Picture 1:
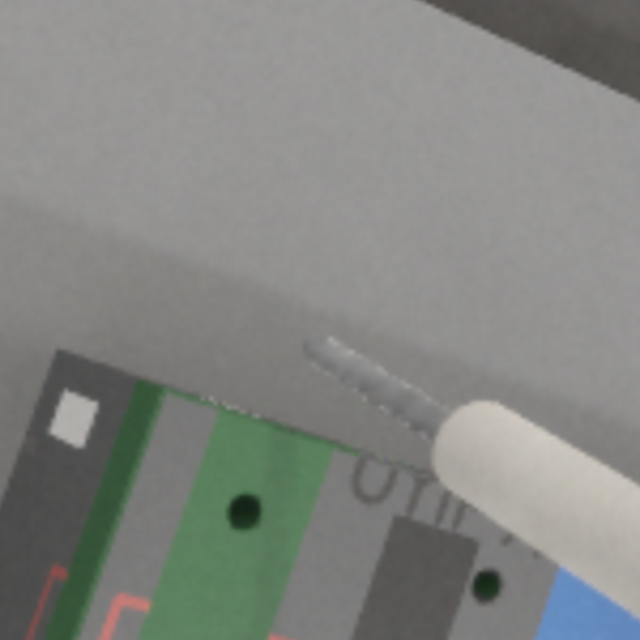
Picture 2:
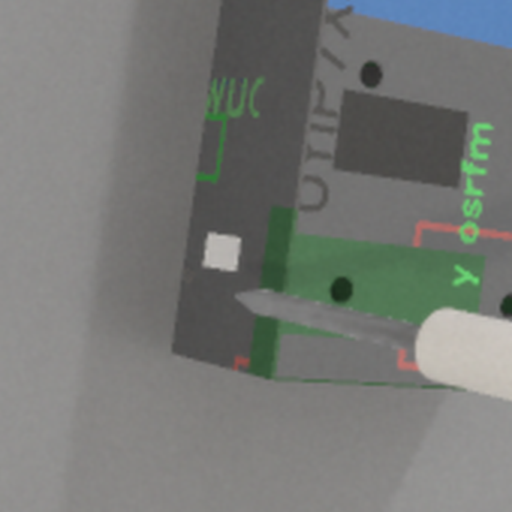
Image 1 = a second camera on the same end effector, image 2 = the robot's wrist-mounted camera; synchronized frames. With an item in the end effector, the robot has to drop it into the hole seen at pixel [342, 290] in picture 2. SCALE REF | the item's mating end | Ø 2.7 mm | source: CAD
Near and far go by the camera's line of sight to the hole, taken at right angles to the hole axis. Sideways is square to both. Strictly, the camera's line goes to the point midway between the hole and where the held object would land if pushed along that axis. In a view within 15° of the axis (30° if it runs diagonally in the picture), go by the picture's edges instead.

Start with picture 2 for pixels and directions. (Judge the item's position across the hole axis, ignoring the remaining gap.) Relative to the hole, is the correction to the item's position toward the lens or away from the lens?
Away from the lens
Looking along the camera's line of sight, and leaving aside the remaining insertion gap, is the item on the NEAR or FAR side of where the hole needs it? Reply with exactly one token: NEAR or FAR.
NEAR
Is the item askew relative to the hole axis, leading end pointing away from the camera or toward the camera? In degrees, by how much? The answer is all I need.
toward, 7°
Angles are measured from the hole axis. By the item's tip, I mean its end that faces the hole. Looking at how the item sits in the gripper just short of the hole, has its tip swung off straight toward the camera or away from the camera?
Its tip has swung 7° toward the camera.
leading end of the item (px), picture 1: (302, 339)
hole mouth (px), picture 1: (245, 512)
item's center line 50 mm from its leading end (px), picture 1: (594, 522)
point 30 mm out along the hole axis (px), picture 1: (423, 591)
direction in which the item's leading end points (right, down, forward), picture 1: [-0.48, -0.19, 0.85]
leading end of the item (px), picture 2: (235, 295)
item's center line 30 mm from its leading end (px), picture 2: (423, 340)
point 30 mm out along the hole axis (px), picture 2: (504, 319)
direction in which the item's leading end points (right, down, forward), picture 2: [-0.76, -0.09, 0.65]
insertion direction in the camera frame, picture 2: [-0.68, -0.04, 0.74]
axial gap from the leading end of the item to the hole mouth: 2 mm
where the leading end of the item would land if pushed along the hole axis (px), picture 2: (225, 293)
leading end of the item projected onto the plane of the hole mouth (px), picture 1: (290, 335)
